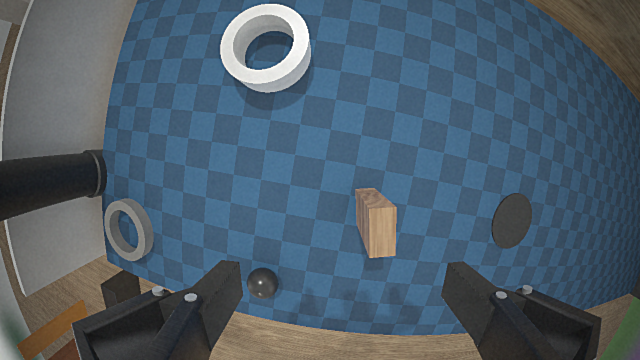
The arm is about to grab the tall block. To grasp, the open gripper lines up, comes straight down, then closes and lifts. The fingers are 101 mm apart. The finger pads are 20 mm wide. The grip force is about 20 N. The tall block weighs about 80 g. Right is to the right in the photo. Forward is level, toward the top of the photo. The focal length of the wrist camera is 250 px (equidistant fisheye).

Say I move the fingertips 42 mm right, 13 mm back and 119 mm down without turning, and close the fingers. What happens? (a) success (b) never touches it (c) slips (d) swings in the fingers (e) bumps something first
a

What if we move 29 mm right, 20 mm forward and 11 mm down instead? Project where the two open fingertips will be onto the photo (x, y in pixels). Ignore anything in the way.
[300, 237] and [484, 233]

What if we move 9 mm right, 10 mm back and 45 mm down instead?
[277, 260] and [427, 260]

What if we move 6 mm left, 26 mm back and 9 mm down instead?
[242, 309] and [420, 312]

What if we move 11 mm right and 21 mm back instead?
[265, 315] and [453, 310]
